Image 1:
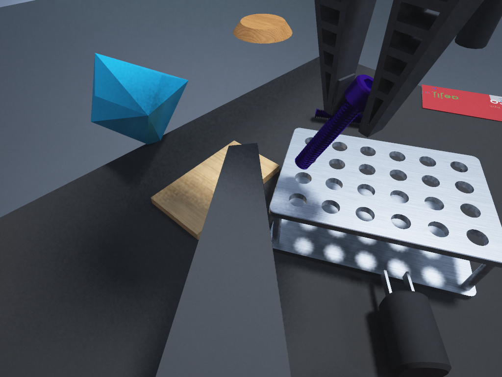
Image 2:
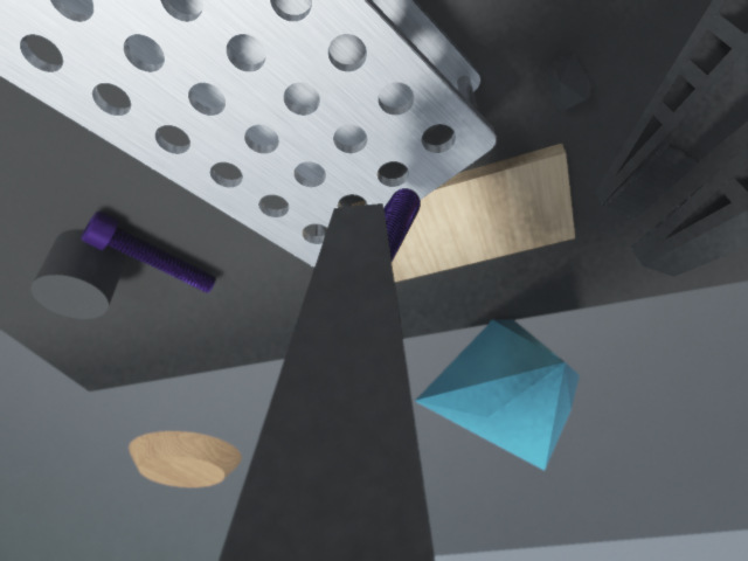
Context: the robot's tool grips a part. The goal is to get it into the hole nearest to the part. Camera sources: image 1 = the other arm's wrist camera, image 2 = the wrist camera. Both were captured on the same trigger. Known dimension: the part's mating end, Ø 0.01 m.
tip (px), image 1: (301, 163)
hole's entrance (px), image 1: (303, 177)
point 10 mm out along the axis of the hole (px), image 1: (305, 166)
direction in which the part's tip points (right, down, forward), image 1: [-0.40, 0.52, 0.75]
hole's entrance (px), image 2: (393, 174)
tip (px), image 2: (406, 202)
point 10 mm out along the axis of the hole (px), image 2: (394, 194)
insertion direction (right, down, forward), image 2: [-0.01, -0.76, 0.65]
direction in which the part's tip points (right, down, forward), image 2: [0.26, -0.48, 0.84]
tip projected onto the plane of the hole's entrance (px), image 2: (403, 173)
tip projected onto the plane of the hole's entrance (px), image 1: (298, 180)
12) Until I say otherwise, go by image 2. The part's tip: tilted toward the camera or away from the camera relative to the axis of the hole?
away
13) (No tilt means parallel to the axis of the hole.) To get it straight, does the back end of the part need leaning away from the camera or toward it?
Away from the camera
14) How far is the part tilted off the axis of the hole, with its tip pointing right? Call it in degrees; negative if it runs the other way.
14
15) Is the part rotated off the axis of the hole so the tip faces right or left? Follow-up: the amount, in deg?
right, 14°
